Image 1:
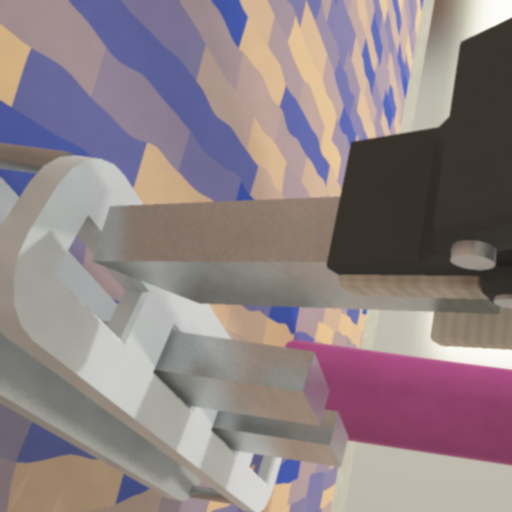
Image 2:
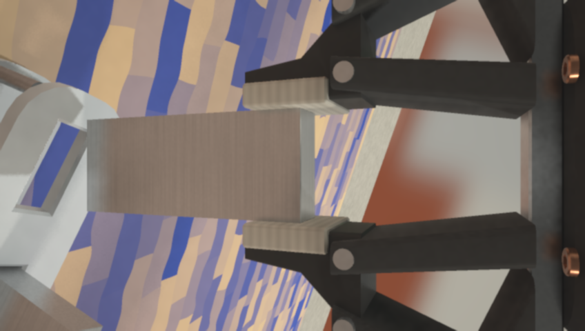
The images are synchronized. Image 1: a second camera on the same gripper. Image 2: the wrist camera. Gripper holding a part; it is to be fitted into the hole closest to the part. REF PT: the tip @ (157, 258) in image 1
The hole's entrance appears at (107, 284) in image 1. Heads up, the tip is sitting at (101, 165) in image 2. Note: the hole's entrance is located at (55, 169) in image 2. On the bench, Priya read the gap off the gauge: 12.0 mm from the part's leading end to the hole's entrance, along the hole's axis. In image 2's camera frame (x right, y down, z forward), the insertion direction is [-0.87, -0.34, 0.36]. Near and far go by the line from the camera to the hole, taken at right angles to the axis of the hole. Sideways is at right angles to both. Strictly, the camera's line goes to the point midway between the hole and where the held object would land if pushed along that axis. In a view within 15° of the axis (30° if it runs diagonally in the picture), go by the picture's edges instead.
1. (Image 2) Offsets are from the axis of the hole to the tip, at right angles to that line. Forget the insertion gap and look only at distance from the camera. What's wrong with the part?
Too far from the camera.
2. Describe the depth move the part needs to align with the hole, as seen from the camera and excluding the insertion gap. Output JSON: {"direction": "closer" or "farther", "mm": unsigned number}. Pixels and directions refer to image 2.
{"direction": "closer", "mm": 3.0}
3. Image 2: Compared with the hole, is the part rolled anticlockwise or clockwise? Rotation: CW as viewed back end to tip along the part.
anticlockwise
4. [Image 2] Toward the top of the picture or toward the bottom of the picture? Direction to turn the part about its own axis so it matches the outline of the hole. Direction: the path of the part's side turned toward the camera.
up
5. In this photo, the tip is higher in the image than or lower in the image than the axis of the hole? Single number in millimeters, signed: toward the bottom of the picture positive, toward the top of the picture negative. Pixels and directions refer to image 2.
-7.4
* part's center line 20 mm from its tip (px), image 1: (236, 258)
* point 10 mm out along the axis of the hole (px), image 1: (153, 291)
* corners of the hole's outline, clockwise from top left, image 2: (60, 121), (90, 133), (51, 213), (16, 209)
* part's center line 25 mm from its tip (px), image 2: (165, 165)
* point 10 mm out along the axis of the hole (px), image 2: (76, 180)
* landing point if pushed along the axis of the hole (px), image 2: (75, 153)
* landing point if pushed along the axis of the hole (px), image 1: (101, 250)
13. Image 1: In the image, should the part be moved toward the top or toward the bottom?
Bottom
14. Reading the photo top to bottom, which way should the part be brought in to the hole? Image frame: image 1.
Toward the bottom
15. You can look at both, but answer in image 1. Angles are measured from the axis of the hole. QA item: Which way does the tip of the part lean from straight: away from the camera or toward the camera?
The tip leans 19° away from the camera.
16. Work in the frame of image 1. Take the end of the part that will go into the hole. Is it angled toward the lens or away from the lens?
Away from the lens
